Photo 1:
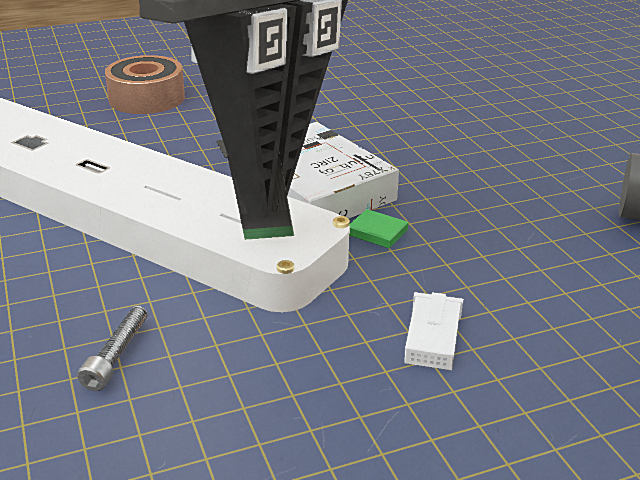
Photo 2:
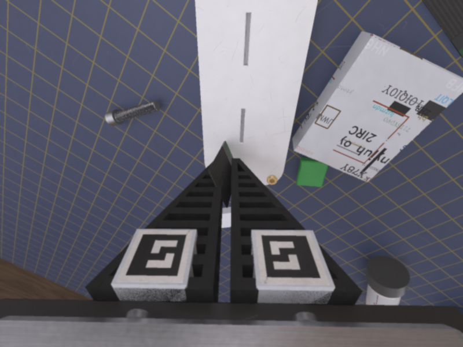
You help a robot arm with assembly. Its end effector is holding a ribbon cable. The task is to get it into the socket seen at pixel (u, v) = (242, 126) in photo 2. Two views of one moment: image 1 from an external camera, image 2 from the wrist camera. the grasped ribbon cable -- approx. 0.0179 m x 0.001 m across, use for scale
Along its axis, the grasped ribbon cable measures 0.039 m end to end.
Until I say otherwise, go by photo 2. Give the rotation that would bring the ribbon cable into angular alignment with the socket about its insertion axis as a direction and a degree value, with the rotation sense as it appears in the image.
clockwise 26 deg
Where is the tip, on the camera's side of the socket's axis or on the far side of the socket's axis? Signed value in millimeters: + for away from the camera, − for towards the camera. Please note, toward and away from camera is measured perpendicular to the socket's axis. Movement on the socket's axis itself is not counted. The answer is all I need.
+17.5
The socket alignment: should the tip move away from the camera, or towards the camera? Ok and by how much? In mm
17.5 mm towards
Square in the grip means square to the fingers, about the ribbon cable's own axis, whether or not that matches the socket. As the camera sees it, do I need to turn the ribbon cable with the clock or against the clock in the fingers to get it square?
with
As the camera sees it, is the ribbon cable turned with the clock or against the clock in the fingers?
against
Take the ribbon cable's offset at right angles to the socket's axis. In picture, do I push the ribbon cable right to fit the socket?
Yes
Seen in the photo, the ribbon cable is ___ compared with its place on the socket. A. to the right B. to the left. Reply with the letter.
B
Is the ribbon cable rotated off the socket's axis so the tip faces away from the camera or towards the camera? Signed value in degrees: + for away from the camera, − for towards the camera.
+11
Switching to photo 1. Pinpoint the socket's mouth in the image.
(240, 221)
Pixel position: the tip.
(269, 237)
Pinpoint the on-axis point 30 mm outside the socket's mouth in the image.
(236, 147)
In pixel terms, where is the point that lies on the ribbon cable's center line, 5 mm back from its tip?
(266, 224)
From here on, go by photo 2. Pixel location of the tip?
(231, 155)
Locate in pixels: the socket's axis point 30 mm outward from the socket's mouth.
(233, 158)
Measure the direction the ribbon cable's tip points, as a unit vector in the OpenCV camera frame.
[0.16, -0.41, 0.90]
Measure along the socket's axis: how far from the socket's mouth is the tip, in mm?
1.7 mm
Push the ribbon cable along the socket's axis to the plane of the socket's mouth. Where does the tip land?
(231, 153)
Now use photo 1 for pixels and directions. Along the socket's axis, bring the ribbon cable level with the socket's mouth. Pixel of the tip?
(269, 241)
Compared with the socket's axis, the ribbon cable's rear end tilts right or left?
Left
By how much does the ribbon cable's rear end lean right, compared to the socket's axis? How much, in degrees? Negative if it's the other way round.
-8
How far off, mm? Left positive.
-10.1 mm
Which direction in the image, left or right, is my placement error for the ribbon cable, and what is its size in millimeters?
Right, 10.1 mm
